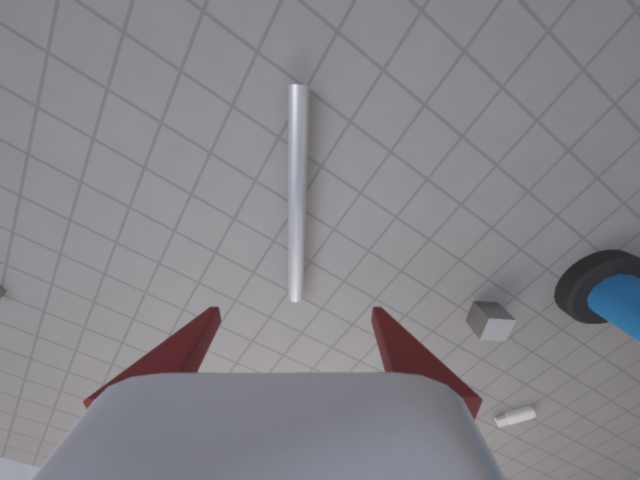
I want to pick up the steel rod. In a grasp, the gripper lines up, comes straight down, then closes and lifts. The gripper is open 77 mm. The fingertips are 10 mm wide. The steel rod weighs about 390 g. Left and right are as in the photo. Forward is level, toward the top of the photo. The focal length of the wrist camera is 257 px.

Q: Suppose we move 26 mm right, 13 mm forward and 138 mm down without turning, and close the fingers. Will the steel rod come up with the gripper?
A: No.
